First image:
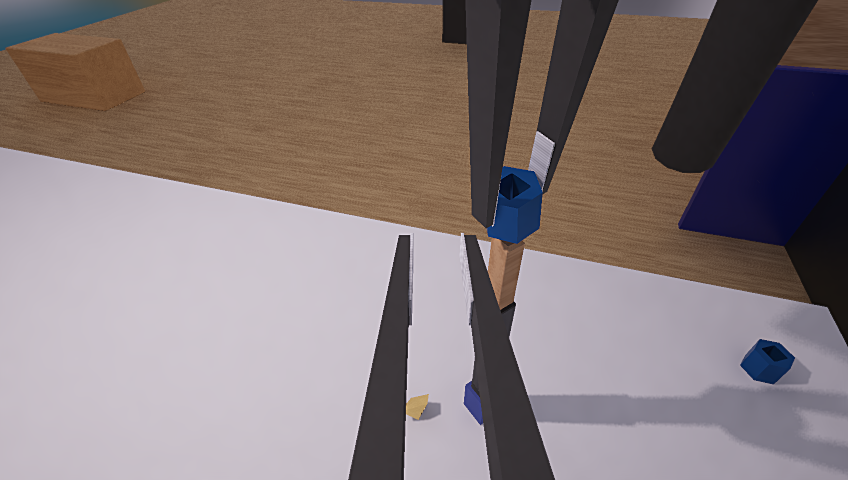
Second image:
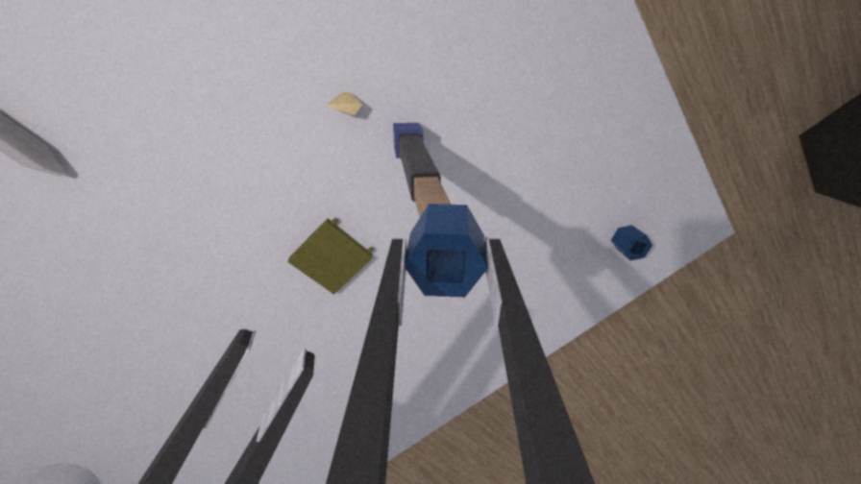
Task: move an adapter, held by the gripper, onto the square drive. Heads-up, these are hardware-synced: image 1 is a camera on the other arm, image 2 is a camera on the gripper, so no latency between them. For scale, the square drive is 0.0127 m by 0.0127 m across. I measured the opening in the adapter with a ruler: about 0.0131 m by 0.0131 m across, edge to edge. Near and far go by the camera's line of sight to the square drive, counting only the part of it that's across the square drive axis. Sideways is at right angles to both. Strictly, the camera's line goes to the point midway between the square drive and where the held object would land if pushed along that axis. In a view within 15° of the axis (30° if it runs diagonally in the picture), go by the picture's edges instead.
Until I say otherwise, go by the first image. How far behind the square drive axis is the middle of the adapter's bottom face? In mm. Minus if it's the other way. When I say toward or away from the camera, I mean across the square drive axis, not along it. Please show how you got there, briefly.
The first image: leading end at [510, 222], square drive at [508, 238]
The second image: leading end at [447, 233], square drive at [440, 226]
Let g be the gap along the axis, d the offset away from the first image's camera, and s the offset to the right in the first image
s ≈ -0.3 mm
In the first image it looks 8.2 mm out along the axis: 0.76 g + 0.65 d = 8.2
In the second image it looks 1.5 mm across the axis (right is positive): 0.92 d + 0.38 s = 1.5
Solving: g = 9.3 mm, d = 1.8 mm
Answer: 1.8
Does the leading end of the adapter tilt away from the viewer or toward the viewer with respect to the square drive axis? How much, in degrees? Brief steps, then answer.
If it were straight, the adapter would be seen about 51° from end-on
It's seen about 42° from end-on
Its tail end leans 51 - 42 = 9° toward the viewer, so its leading end points away from the viewer
Answer: away, 9°
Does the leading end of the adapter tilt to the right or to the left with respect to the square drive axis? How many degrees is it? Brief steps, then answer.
Leading end at [510, 222]
20 mm back along its center line: [510, 193]
If it were straight, that would be at [515, 189]
The difference has a component of 4.3 px to the left
At about 2.18 px/mm, that's 4.3 / 2.18 = 2.0 mm
Its tail end leans asin(2.0 / 20) = 6° that way, so its leading end points to the right
Answer: right, 6°
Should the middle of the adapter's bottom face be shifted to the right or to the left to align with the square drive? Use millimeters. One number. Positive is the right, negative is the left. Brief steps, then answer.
Leading end at [510, 222], square drive at [508, 238]
Gap along the axis ≈ 9.4 mm
Pushed straight on, it lands at [508, 236]
Its miss has a component of 0.6 px to the left
Scale that way ≈ 1.97 px/mm
Offset = 0.6 / 1.97 = 0.3 mm
Answer: 0.3
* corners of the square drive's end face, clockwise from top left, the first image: [494, 236], [509, 229], [523, 240], [508, 248]
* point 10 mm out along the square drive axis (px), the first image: [510, 223]
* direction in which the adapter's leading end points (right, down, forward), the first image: [0.16, 0.64, 0.75]
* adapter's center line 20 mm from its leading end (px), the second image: [445, 259]
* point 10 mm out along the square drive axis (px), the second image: [444, 237]
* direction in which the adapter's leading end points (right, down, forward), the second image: [0.06, -0.48, 0.87]
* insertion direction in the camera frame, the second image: [-0.13, -0.44, 0.89]
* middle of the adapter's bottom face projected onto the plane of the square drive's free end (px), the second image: [443, 223]
